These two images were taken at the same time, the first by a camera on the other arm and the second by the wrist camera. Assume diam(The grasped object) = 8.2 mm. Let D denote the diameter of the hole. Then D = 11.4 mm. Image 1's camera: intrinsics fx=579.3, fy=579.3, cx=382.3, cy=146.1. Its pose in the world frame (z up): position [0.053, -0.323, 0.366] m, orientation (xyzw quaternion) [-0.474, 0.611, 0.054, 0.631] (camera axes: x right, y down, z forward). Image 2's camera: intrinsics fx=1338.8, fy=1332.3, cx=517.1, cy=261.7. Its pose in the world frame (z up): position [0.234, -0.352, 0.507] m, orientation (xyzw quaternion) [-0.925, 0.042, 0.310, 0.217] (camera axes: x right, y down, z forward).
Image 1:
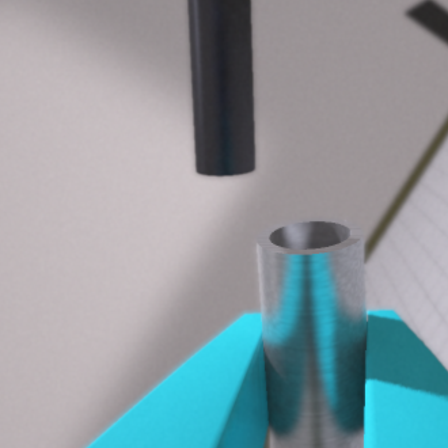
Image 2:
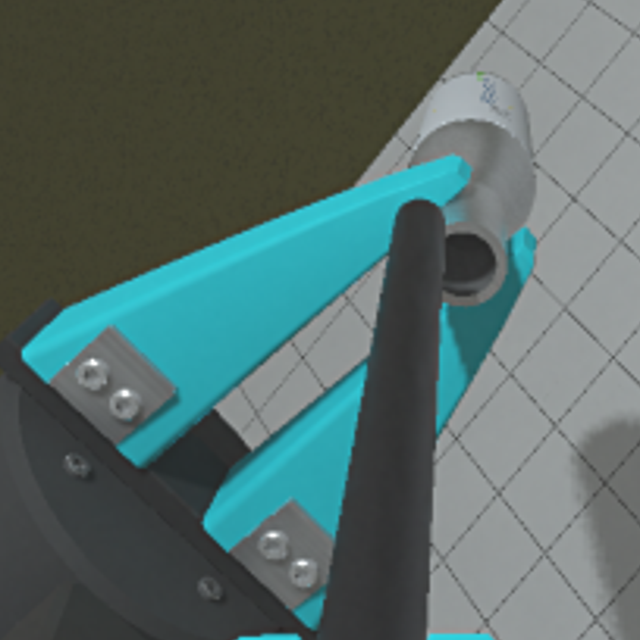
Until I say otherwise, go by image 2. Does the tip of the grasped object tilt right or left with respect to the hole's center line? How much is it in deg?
left, 2 deg
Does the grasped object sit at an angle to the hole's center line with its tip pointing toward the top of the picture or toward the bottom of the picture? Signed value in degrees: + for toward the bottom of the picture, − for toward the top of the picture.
-1
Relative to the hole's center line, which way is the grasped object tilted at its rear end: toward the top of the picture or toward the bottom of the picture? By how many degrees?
down, 1 deg
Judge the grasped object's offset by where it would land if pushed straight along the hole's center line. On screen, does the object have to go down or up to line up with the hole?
Down
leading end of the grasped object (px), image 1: (226, 169)
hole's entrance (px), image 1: (310, 234)
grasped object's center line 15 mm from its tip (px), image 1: (222, 60)
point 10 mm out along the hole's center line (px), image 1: (307, 164)
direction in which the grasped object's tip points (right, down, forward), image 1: [-0.01, 0.98, 0.19]
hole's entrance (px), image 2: (462, 264)
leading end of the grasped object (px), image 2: (419, 223)
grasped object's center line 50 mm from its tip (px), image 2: (407, 329)
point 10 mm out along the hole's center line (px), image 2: (461, 281)
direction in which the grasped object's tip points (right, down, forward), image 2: [-0.04, -0.29, 0.96]
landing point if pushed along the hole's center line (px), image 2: (422, 209)
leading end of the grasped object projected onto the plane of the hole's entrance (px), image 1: (231, 232)
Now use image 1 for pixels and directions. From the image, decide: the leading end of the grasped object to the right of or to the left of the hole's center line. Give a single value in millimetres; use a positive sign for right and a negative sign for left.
-11
